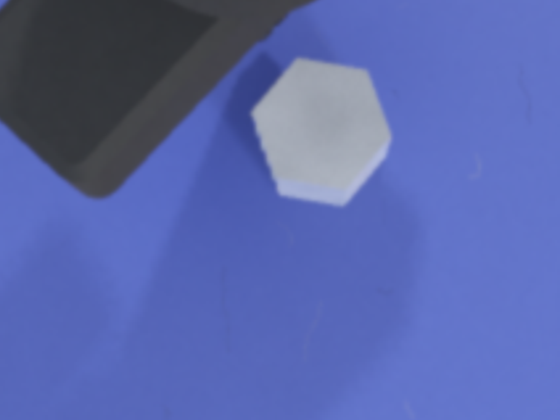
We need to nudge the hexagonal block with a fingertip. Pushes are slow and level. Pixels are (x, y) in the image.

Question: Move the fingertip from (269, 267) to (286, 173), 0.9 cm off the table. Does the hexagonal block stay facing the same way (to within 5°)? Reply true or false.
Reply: false
